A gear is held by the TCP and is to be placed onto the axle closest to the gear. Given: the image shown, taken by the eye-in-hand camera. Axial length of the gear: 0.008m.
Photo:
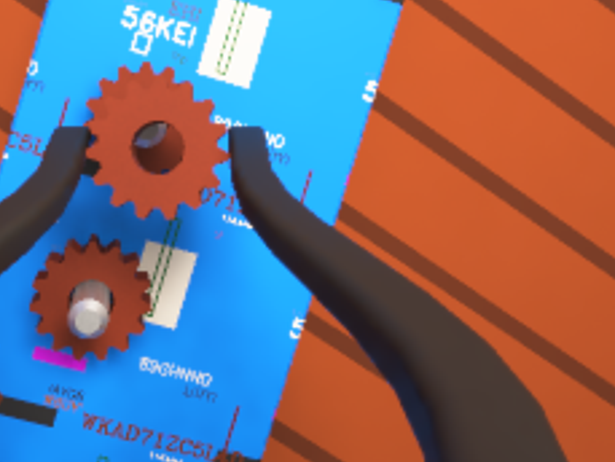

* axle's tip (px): (146, 127)
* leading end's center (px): (160, 149)
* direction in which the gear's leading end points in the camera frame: [0.02, 0.07, 1.00]
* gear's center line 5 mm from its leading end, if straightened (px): (161, 151)
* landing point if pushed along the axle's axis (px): (159, 146)

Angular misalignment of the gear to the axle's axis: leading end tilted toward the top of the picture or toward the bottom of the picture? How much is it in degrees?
down, 8°

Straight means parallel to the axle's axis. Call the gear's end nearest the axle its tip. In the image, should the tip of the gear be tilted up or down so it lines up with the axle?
up

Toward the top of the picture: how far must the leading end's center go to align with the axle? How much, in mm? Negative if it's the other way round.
4.1

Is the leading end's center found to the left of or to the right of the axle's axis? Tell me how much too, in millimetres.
right, 2.9 mm

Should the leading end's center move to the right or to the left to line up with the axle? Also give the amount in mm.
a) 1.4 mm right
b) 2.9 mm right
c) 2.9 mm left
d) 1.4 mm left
c
